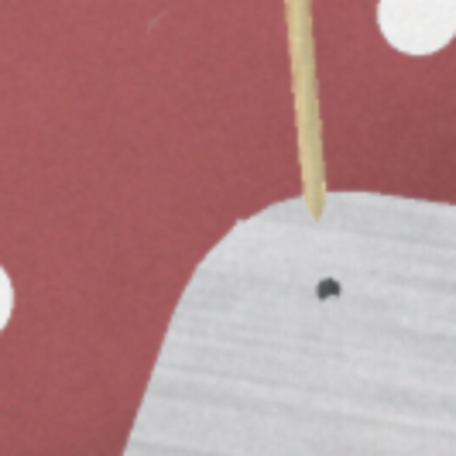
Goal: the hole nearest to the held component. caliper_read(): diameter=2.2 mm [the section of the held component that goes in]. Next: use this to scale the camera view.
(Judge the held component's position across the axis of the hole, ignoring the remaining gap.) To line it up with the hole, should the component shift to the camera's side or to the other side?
the camera's side

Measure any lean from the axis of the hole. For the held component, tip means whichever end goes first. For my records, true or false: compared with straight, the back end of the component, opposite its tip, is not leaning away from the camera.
False

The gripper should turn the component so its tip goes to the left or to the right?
So the tip goes to the right.

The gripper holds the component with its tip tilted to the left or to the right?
The tip is tilted to the left.
